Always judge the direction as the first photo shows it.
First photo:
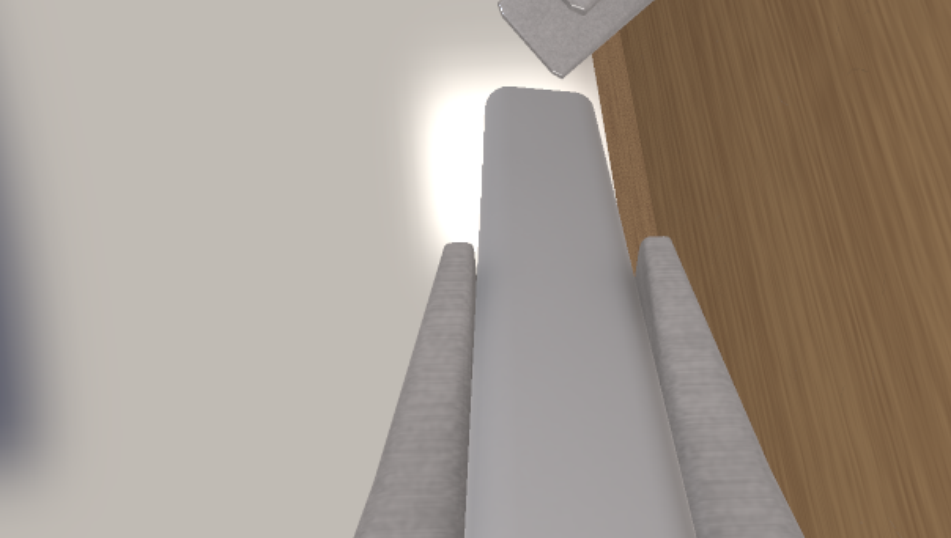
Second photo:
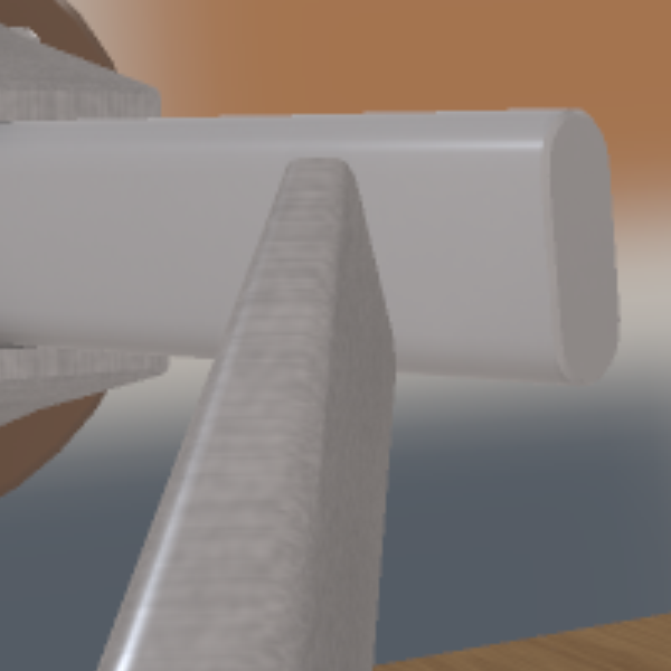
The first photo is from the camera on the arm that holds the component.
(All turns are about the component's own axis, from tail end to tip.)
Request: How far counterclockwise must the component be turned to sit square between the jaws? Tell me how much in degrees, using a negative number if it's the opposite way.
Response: 6.9
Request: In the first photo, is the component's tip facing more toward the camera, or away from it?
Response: Away
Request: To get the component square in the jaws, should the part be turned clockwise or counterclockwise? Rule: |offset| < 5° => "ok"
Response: Counterclockwise
